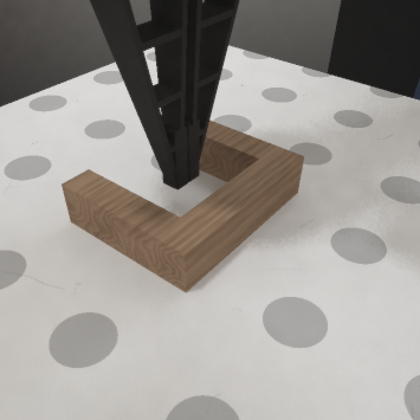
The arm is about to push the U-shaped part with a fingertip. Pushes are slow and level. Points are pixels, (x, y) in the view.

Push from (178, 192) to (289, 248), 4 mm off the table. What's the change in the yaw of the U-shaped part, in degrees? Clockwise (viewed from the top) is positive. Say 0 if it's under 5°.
0
